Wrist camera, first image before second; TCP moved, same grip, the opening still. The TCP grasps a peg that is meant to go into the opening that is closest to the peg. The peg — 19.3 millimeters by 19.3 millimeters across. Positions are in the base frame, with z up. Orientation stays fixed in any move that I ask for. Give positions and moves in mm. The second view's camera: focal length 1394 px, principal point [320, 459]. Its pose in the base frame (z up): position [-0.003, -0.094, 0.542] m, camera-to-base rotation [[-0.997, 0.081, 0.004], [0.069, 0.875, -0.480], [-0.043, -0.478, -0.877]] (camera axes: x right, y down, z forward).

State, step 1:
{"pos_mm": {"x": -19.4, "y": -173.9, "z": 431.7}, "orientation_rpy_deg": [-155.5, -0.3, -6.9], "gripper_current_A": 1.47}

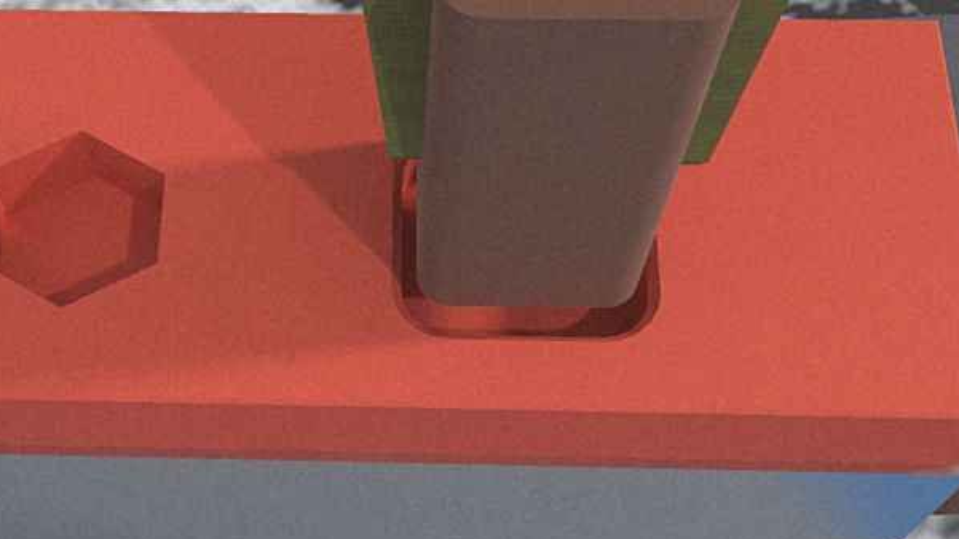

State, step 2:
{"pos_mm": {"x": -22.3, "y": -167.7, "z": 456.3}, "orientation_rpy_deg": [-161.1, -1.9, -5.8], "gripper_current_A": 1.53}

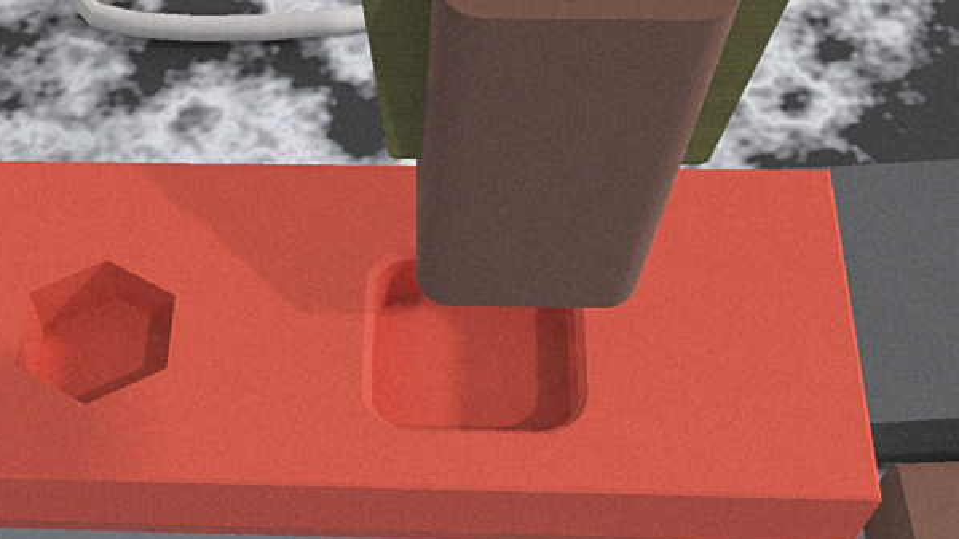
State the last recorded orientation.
[-161.1, -1.9, -5.8]
